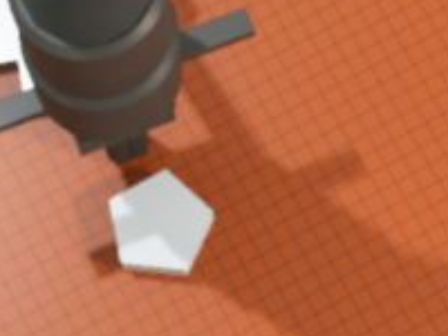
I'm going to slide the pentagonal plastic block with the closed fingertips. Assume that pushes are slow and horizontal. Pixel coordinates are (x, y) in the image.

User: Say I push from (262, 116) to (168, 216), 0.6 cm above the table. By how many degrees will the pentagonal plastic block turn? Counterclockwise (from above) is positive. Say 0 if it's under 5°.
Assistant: 0
